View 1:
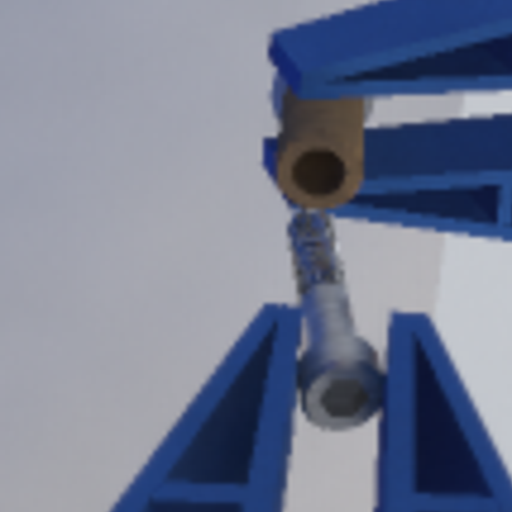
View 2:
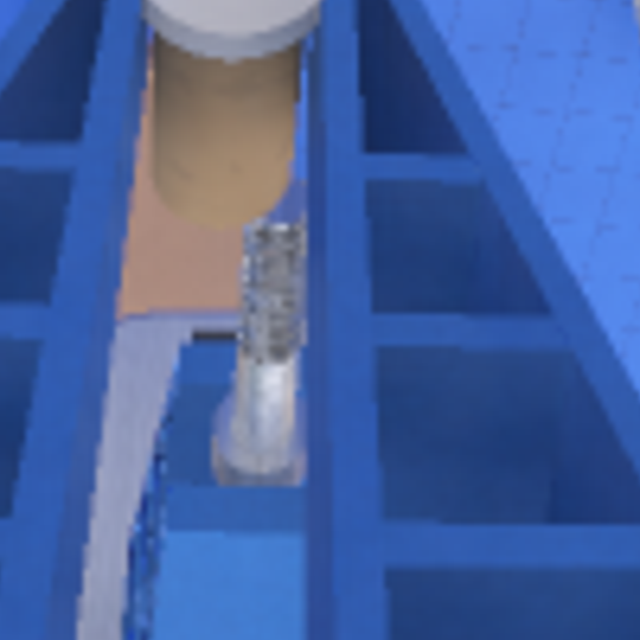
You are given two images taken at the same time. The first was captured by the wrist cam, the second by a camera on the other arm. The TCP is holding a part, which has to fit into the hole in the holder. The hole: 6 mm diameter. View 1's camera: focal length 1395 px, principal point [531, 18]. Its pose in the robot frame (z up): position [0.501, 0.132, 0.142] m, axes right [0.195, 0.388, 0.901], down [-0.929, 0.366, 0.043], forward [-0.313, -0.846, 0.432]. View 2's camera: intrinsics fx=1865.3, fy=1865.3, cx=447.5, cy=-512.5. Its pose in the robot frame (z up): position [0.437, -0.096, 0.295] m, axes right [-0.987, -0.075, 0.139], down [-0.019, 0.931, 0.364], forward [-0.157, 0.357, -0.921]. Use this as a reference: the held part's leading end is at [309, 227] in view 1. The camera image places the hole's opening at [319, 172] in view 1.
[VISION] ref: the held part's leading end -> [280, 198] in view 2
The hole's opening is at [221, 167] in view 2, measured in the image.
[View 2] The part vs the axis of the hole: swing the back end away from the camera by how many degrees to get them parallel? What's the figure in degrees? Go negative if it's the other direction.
7
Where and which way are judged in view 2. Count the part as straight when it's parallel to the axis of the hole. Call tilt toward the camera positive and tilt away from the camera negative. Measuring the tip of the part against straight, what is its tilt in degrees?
-7°
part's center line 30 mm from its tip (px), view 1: [342, 388]
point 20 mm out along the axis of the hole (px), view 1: [314, 262]
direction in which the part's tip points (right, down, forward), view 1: [-0.24, -0.35, 0.90]
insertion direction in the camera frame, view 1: [-0.12, -0.34, 0.93]
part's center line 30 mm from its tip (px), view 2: [260, 448]
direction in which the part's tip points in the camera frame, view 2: [0.10, -0.86, -0.50]
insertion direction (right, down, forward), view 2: [0.11, -0.79, -0.60]
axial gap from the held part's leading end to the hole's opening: 4.7 mm
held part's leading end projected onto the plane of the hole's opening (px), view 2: [284, 161]
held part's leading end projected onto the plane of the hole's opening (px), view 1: [311, 207]
